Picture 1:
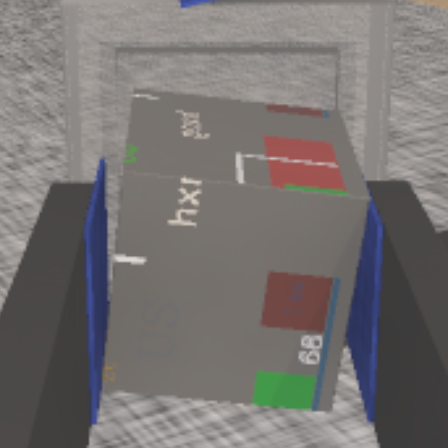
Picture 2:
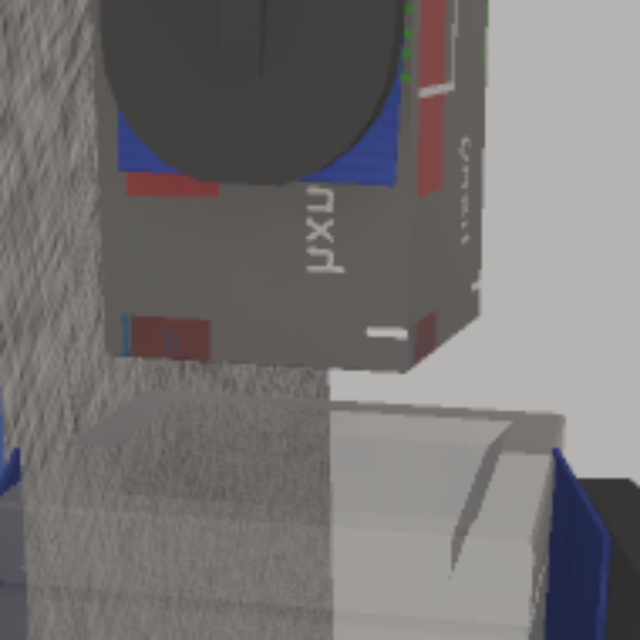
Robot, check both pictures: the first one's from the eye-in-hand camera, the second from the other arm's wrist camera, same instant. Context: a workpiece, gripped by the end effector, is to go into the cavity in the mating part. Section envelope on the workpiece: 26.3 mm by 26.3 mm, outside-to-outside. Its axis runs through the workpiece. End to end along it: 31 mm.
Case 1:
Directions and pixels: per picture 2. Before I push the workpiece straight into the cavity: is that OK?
No. Twist the workpiece 7° anticlockwise, as seen from its tail end. Then slide it straight in.
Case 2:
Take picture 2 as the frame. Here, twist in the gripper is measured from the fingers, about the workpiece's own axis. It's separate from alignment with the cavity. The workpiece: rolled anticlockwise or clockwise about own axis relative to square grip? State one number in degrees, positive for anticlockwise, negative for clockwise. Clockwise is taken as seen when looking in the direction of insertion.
-7
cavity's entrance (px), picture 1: (227, 165)
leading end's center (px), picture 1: (224, 196)
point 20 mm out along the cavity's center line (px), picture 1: (231, 215)
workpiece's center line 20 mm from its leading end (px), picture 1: (228, 257)
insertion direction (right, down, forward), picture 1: [-0.02, -0.38, 0.92]
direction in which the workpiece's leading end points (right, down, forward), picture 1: [-0.02, -0.40, 0.91]
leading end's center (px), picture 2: (301, 335)
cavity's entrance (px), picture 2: (306, 453)
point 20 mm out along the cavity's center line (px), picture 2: (310, 230)
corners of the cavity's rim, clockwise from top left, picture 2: (95, 485), (188, 406), (489, 425), (453, 511)
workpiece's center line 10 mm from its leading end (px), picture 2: (300, 222)
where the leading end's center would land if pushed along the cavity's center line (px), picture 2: (299, 450)
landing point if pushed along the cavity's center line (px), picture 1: (222, 170)
